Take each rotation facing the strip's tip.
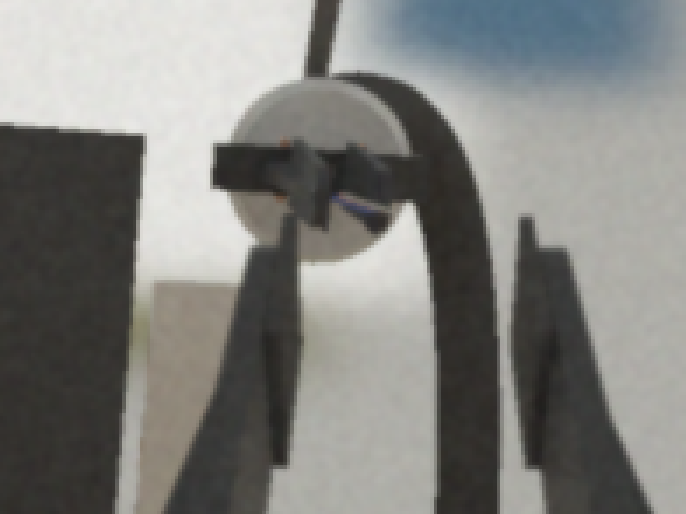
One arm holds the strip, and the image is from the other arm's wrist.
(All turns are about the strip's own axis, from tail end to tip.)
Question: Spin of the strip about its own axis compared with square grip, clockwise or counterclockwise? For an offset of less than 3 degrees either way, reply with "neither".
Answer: Clockwise
